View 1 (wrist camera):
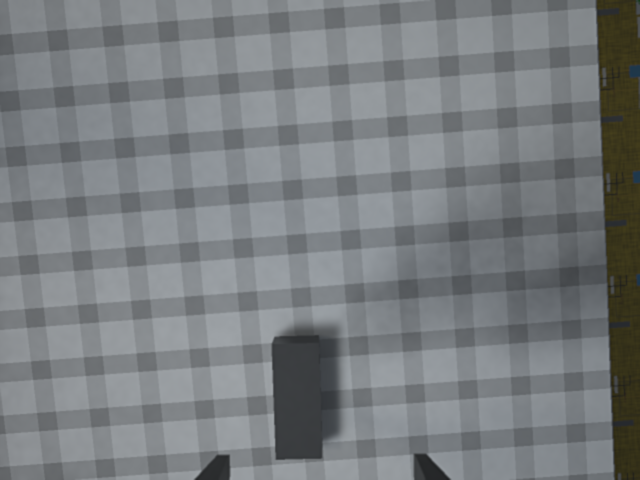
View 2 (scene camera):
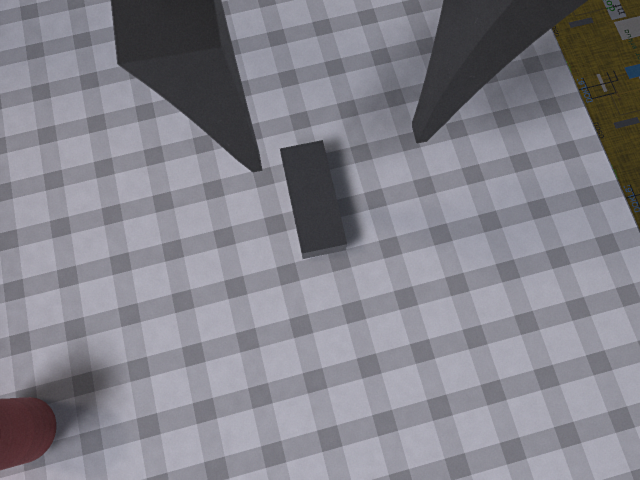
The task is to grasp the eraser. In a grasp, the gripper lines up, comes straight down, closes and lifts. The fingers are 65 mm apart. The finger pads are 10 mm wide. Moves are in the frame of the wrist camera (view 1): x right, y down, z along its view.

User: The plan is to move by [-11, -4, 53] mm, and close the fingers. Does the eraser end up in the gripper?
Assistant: Yes.
